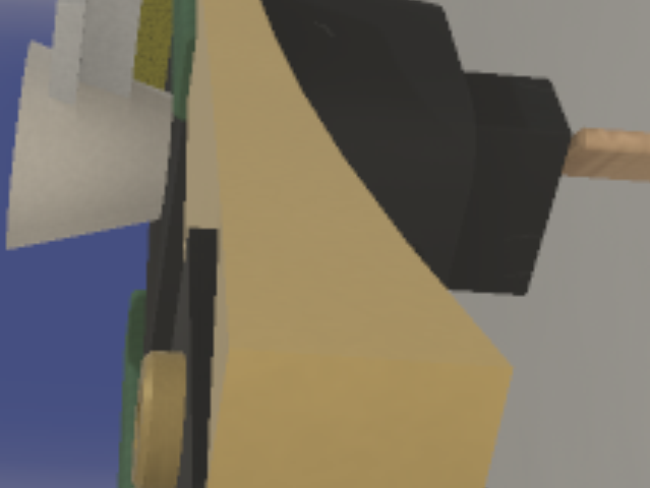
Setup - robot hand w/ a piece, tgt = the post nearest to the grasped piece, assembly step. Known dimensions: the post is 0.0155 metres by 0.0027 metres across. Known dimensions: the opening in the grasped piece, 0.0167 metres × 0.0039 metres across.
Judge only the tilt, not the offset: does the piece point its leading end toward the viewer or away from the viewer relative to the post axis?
away
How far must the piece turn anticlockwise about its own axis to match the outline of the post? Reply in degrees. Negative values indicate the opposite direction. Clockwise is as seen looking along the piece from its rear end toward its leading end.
-39
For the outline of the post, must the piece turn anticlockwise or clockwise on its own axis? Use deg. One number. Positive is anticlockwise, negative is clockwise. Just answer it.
-39
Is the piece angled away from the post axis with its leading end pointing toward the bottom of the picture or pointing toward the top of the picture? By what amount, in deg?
down, 1 degree
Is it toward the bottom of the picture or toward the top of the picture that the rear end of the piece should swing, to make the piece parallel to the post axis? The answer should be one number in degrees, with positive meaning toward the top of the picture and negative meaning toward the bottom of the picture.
-1
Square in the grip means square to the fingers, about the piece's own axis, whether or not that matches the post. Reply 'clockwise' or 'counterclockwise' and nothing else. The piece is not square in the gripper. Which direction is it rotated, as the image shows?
clockwise
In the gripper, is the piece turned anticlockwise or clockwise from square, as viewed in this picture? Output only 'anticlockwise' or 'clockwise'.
clockwise
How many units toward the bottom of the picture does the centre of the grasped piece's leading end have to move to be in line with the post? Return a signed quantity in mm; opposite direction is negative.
-4.4
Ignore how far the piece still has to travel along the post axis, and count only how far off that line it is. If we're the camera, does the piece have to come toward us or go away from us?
away from us
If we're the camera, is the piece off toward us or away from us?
toward us
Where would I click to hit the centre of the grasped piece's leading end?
(538, 187)
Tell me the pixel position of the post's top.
(561, 151)
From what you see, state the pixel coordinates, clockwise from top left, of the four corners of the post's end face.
(546, 158), (578, 131), (578, 143), (546, 169)
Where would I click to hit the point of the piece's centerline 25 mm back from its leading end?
(327, 170)
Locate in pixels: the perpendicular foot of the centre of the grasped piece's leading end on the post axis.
(532, 149)
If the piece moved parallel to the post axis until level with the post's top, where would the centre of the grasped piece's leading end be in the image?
(568, 189)
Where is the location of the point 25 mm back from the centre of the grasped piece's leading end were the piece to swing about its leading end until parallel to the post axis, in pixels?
(326, 172)
